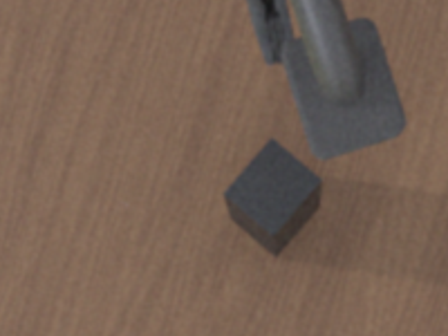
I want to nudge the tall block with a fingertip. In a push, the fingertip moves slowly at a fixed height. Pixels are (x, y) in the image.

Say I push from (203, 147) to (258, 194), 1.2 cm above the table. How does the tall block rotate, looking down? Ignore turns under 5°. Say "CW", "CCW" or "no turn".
no turn
